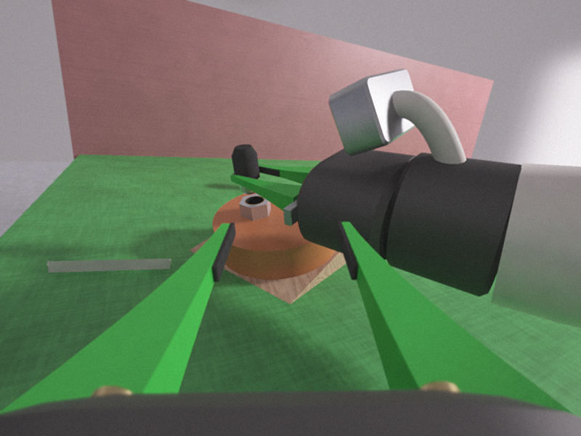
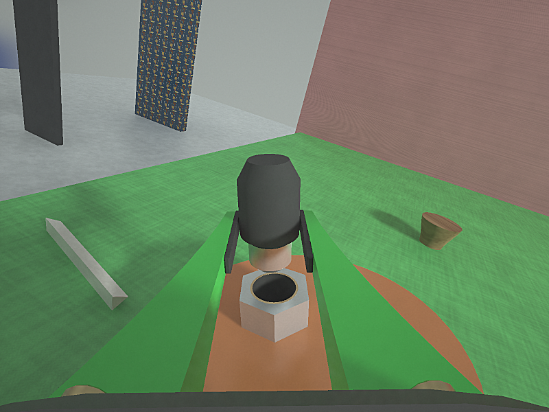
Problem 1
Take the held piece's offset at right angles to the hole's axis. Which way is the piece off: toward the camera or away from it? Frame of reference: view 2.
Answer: Away from the camera, 3 mm.
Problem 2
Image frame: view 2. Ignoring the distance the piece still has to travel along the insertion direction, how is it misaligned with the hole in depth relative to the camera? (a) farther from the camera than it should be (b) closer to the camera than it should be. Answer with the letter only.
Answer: a
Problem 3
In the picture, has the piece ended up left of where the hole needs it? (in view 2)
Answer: Yes
